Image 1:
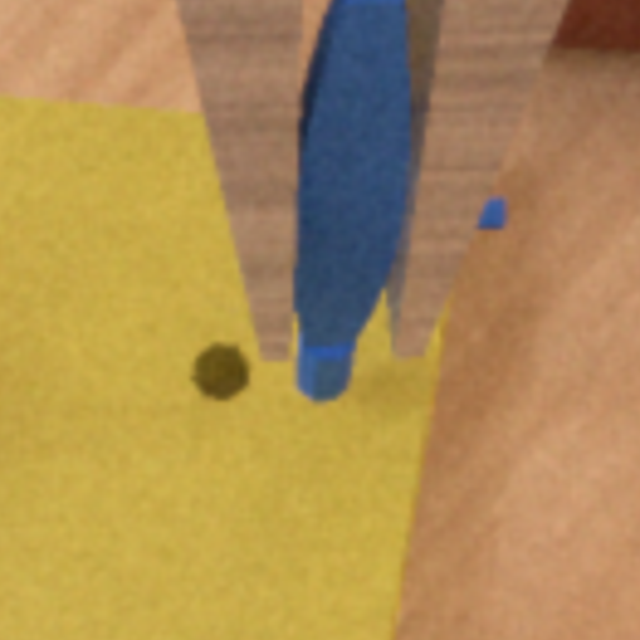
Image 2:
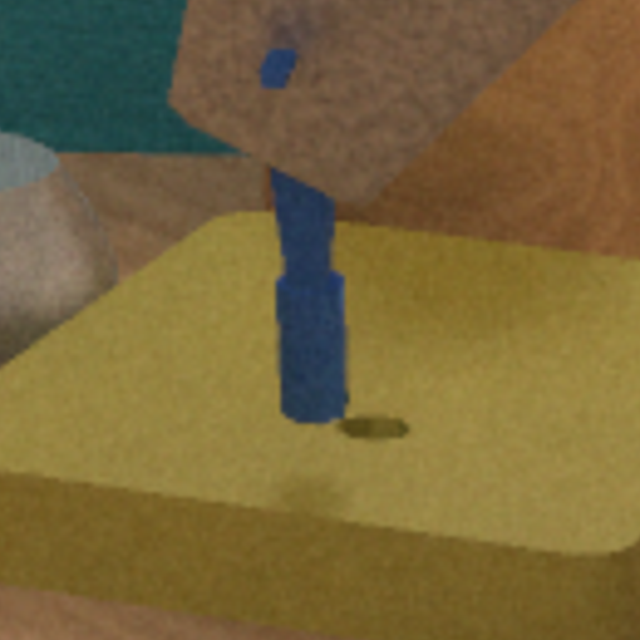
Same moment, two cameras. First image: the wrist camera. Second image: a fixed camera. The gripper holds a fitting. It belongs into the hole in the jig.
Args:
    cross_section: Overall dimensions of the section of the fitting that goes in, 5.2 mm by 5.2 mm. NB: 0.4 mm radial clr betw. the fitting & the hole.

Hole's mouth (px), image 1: (221, 371)
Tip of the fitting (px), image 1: (322, 376)
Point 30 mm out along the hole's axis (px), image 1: (171, 223)
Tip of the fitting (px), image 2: (315, 411)
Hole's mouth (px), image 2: (373, 427)
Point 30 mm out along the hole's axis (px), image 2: (385, 78)
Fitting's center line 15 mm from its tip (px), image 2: (308, 238)
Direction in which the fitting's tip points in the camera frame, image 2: [0.01, 0.93, 0.38]
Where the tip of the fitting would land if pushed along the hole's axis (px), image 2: (313, 467)
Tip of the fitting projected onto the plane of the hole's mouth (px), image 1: (325, 396)
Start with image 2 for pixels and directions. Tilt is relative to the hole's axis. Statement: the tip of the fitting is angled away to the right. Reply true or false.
true
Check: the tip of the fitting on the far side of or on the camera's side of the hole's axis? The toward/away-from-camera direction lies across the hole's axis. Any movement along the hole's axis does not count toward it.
Camera's side
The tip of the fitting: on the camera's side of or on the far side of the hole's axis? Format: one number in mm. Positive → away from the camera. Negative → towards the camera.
-10
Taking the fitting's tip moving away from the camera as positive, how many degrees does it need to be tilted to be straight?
-6.3°
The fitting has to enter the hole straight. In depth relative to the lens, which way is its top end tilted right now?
Toward the lens
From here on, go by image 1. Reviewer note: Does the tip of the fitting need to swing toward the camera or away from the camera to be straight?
The tip needs to swing 4.2° toward the camera.
